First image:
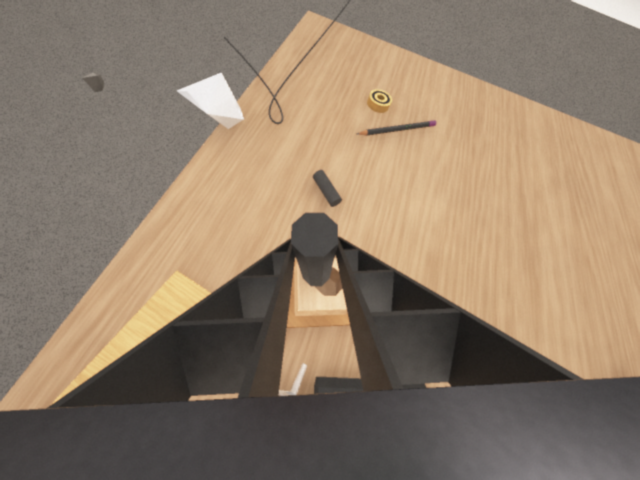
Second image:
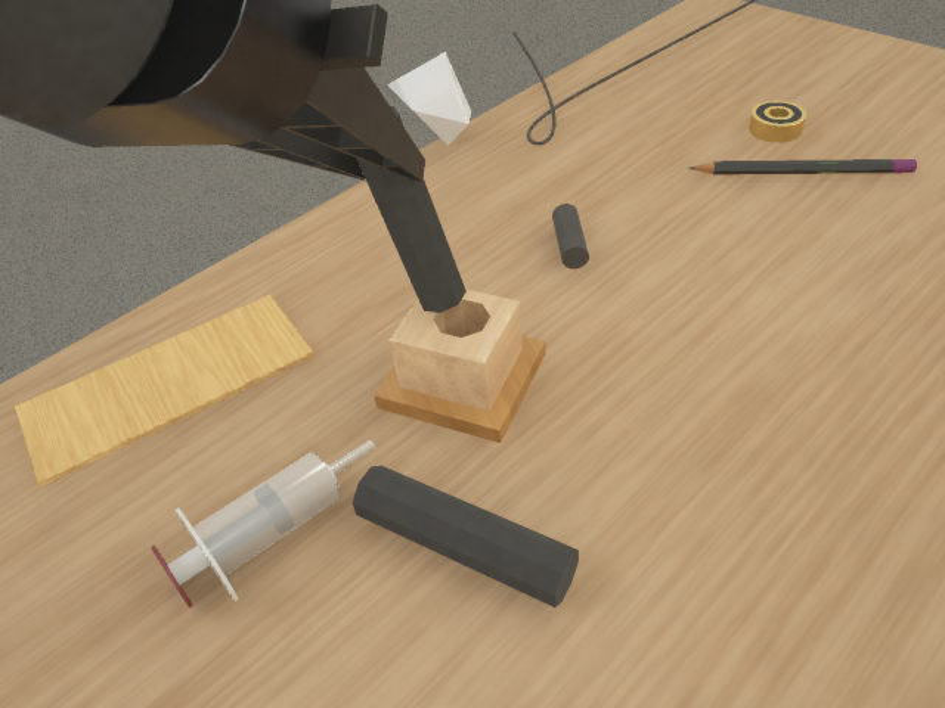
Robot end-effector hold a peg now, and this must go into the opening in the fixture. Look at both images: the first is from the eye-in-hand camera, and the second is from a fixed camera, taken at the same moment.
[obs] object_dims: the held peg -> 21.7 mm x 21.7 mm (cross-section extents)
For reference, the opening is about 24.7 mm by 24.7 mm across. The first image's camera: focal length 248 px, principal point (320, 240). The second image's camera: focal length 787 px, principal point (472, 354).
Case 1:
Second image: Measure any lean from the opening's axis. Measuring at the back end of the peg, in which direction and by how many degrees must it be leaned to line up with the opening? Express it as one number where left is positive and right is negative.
-11°
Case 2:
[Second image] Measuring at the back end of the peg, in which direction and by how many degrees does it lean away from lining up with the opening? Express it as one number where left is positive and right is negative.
+11°
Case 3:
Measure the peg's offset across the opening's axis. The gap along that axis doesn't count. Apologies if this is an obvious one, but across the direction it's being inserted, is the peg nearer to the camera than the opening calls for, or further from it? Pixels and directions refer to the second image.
further
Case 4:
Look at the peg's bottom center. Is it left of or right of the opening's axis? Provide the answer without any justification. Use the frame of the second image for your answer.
left
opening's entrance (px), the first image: (329, 281)
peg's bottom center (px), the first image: (316, 272)
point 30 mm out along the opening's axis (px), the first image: (337, 270)
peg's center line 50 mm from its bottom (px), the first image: (315, 257)
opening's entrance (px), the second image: (461, 318)
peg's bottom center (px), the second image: (442, 295)
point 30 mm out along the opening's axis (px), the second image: (455, 267)
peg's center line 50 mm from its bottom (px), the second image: (407, 210)
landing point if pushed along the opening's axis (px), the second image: (443, 305)
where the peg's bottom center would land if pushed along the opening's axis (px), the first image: (315, 275)
